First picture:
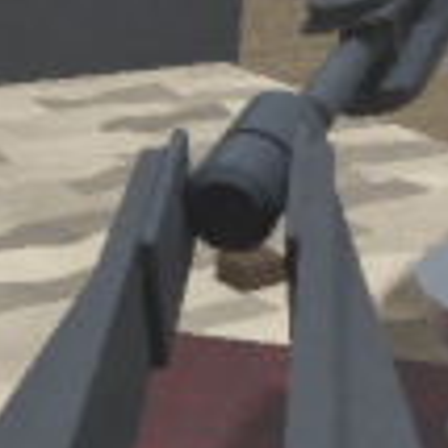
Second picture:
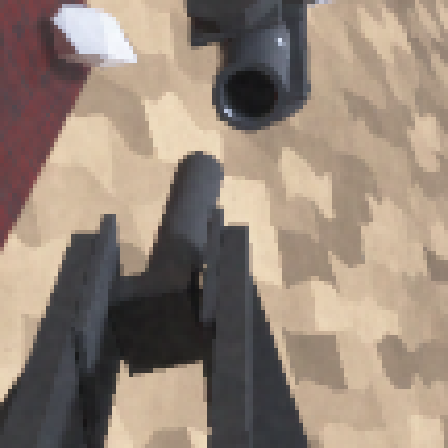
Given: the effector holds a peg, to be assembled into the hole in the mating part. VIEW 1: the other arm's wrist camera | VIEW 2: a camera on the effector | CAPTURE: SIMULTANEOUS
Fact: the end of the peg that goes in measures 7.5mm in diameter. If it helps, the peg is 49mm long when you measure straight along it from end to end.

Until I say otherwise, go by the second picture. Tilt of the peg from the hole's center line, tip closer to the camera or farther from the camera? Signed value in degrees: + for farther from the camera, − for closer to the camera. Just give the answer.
0

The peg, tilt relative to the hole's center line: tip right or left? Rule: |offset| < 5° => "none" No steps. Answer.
none

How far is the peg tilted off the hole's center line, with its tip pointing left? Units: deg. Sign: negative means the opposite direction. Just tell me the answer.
-1

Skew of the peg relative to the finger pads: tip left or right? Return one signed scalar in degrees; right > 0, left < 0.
+4

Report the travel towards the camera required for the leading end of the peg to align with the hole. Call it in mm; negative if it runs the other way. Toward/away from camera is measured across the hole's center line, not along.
+5

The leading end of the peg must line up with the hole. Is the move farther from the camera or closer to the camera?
Closer
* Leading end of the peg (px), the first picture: [309, 117]
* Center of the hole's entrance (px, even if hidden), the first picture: [282, 130]
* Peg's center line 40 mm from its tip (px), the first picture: [363, 42]
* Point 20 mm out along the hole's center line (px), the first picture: [315, 82]
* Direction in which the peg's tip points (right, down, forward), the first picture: [-0.22, 0.39, -0.89]
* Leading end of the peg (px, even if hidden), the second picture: [200, 171]
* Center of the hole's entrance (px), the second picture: [248, 96]
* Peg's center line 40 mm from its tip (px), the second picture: [167, 296]
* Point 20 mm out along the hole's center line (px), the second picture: [241, 142]
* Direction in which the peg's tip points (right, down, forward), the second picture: [0.06, -0.45, 0.89]
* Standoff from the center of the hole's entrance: 23 mm
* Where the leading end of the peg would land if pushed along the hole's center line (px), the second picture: [212, 117]
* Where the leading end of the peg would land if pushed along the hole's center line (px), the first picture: [272, 174]
